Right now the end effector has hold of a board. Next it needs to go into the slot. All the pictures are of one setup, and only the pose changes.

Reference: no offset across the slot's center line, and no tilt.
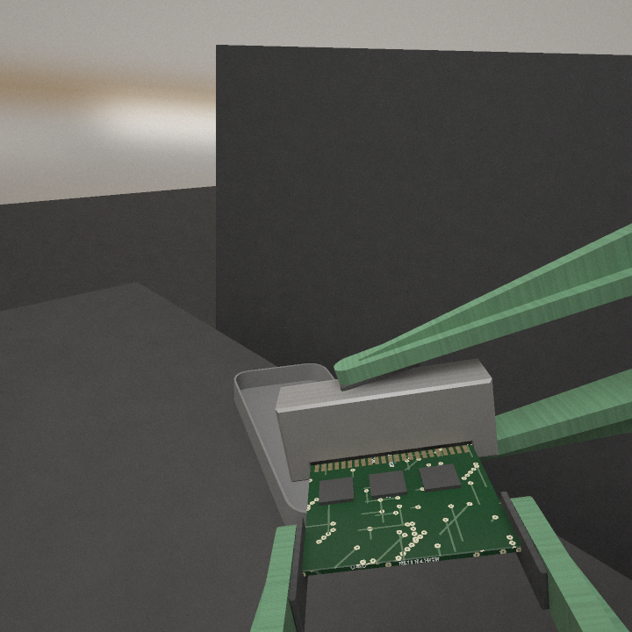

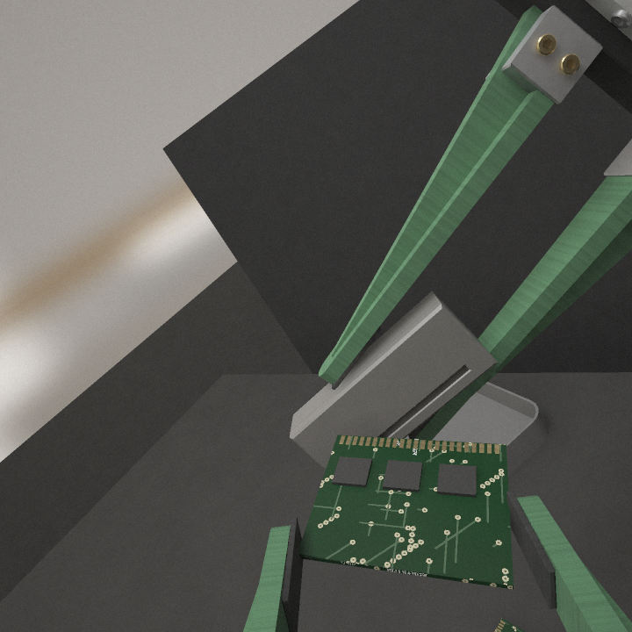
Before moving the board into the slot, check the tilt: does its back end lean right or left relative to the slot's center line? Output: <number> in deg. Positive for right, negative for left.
-17
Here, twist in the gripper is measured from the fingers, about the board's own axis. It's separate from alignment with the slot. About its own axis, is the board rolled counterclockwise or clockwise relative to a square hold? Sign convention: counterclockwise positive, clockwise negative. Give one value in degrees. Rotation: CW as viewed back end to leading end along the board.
0
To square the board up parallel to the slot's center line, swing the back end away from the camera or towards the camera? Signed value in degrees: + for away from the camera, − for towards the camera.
-10
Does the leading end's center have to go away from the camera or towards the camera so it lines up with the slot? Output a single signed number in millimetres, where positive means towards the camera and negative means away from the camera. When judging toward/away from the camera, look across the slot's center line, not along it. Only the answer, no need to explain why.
2.3
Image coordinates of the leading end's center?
[417, 440]
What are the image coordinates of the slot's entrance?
[406, 418]
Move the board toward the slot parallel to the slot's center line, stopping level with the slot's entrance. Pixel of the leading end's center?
[412, 423]
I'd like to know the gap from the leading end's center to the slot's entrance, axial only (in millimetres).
10.0 mm

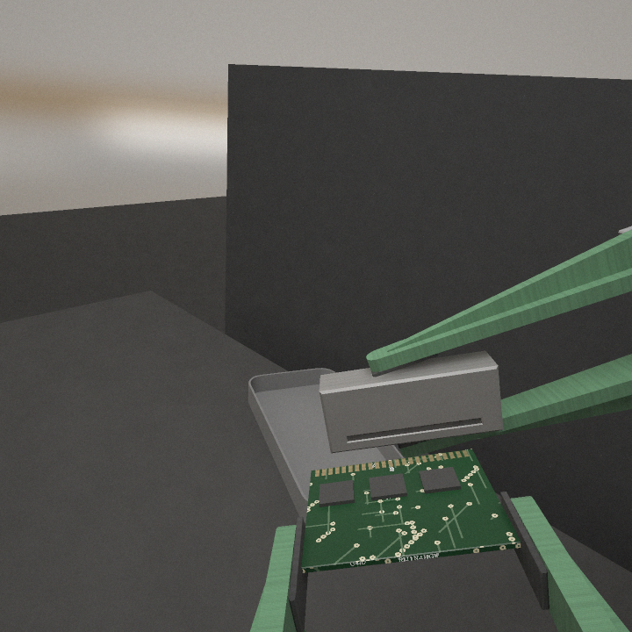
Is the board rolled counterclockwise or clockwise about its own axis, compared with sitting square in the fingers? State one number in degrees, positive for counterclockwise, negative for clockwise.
0
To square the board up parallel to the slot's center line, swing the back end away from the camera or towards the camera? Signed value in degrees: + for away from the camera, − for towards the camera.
3
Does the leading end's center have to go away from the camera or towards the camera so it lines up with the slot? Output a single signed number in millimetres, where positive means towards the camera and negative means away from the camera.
-9.3
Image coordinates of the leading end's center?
[390, 461]
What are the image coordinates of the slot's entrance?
[413, 430]
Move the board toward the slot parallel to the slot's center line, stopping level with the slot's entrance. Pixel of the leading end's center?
[381, 413]
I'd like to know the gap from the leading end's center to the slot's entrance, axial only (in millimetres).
31.5 mm

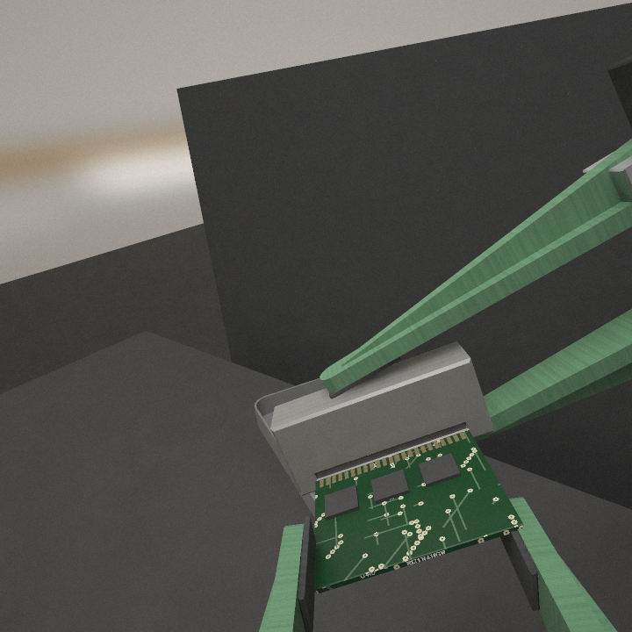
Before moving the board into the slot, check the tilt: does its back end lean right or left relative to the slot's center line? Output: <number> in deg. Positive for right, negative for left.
0
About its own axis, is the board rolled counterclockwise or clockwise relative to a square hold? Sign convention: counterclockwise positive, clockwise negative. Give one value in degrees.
12
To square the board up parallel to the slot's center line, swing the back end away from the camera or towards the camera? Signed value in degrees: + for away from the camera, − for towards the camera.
0
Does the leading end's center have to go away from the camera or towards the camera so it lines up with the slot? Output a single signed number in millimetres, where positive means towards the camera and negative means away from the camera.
-0.1
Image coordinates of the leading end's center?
[391, 457]
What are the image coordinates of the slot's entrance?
[390, 451]
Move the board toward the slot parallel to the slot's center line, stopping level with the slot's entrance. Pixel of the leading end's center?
[389, 451]
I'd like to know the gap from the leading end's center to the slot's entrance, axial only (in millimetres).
3.6 mm

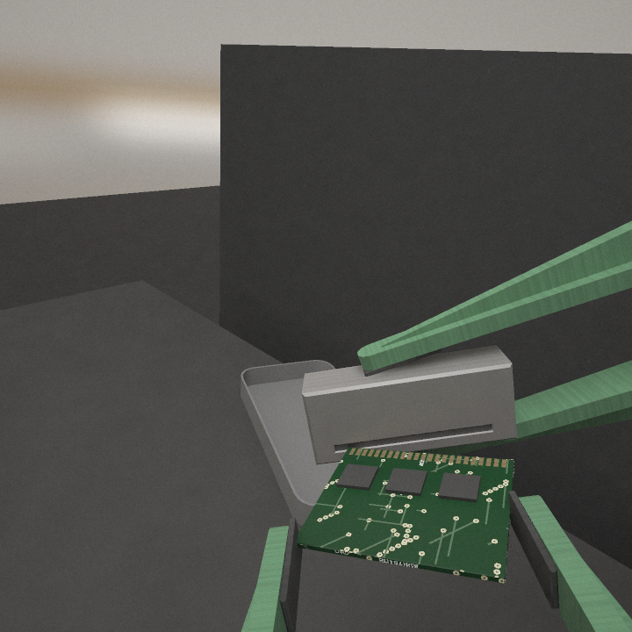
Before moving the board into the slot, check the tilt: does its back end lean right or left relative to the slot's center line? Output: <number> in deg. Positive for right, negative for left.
-21
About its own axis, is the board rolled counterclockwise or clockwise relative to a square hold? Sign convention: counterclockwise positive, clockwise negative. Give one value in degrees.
0
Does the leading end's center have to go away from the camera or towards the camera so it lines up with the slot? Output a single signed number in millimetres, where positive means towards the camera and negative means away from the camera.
1.0
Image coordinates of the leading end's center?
[426, 455]
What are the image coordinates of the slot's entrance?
[412, 438]
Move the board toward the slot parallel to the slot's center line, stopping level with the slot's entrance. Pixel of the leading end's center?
[421, 439]
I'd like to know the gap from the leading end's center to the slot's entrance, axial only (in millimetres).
8.7 mm

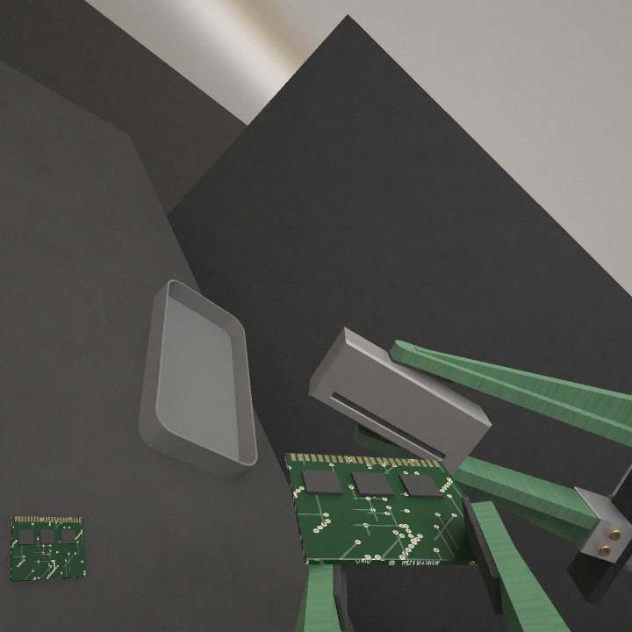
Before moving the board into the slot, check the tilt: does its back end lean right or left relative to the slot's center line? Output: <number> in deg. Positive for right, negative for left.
10
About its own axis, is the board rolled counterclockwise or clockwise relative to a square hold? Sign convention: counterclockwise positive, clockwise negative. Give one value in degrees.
-19
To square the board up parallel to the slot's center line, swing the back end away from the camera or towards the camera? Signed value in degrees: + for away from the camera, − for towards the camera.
-3
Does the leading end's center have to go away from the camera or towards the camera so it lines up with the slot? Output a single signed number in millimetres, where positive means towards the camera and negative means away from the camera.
-9.6
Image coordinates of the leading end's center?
[364, 458]
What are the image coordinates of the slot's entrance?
[389, 426]
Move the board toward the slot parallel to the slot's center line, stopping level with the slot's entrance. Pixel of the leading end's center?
[358, 407]
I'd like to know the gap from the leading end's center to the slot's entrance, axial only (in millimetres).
33.9 mm

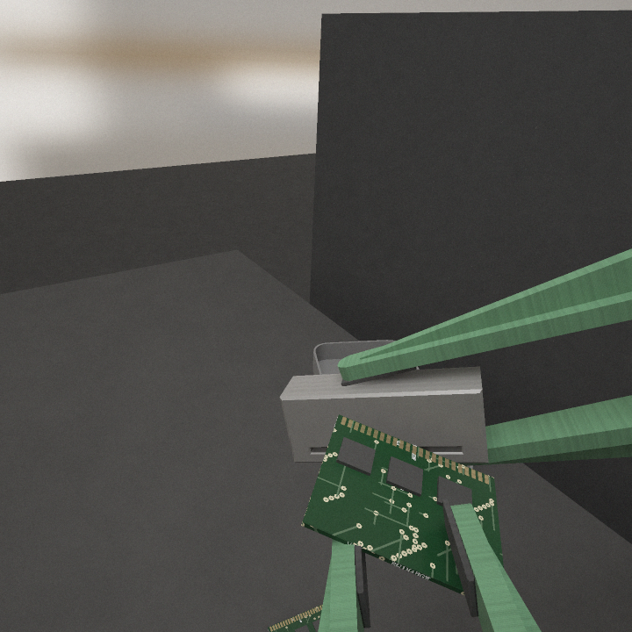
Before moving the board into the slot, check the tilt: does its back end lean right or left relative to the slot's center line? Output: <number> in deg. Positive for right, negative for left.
1
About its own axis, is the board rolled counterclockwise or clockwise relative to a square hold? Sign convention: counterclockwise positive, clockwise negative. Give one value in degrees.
-28
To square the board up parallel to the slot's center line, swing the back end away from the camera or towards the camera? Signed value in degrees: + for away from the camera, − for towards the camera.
-4
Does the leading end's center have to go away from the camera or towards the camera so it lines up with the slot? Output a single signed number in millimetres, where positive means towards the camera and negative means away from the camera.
-9.5
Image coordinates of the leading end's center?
[414, 447]
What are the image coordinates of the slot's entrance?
[382, 450]
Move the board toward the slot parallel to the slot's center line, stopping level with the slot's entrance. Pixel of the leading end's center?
[416, 431]
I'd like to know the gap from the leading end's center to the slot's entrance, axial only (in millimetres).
8.2 mm

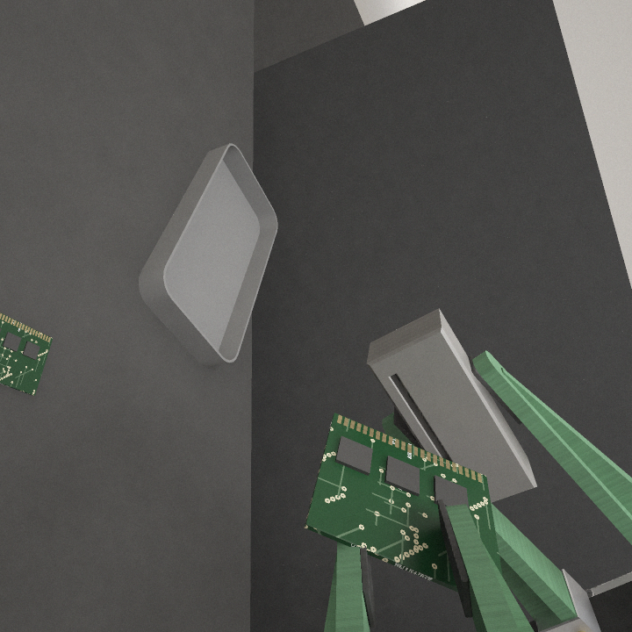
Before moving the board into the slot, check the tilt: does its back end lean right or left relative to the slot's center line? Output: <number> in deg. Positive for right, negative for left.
-1
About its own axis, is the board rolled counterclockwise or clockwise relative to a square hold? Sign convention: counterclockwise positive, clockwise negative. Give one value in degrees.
-30
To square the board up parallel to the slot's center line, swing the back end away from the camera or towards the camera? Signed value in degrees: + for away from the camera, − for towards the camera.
-4
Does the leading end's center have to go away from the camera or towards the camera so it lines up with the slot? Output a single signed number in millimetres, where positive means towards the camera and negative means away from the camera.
-4.6
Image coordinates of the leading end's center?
[409, 445]
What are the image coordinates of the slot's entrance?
[431, 436]
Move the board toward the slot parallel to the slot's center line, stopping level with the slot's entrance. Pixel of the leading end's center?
[409, 423]
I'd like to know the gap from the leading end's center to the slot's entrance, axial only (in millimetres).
11.6 mm
